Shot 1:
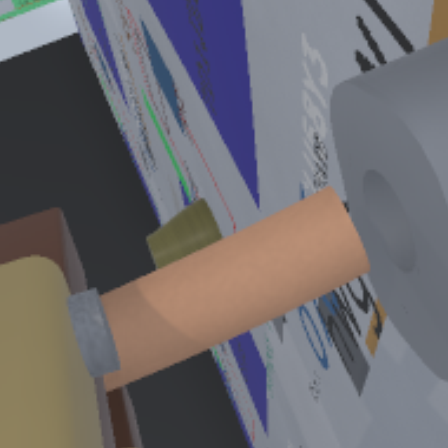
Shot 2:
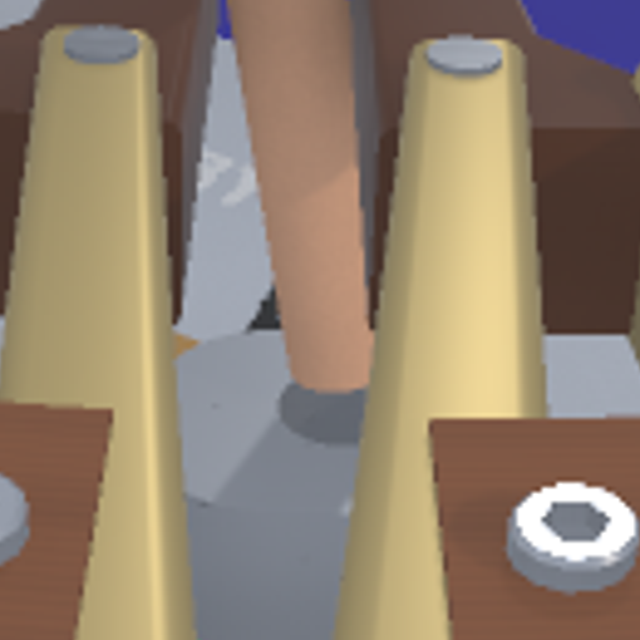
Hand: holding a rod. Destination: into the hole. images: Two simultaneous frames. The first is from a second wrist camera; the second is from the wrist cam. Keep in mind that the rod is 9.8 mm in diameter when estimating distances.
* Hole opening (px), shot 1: (388, 221)
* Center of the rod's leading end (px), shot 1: (349, 228)
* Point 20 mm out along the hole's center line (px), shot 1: (208, 297)
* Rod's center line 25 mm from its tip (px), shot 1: (131, 332)
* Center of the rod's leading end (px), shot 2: (344, 362)
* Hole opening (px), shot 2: (342, 406)
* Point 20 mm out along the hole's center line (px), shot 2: (346, 219)
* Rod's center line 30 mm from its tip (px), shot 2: (295, 51)
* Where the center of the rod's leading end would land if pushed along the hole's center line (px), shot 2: (344, 395)
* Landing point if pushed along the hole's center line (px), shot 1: (381, 214)

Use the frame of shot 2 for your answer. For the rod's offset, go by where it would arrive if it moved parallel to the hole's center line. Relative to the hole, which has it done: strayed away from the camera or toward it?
away

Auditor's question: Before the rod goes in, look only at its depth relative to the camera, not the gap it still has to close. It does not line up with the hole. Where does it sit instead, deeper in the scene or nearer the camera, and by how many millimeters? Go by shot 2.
Deeper in the scene, 1.5 mm

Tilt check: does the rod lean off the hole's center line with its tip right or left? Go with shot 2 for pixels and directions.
Right

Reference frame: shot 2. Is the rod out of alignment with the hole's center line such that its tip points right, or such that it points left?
Right

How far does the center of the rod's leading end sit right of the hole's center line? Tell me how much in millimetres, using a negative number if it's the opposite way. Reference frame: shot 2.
0.1

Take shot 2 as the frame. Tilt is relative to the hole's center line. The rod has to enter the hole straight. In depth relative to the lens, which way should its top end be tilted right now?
Toward the lens

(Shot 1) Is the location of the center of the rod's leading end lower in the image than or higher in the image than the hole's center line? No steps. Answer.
Higher

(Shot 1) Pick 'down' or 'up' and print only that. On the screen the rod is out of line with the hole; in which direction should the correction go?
down
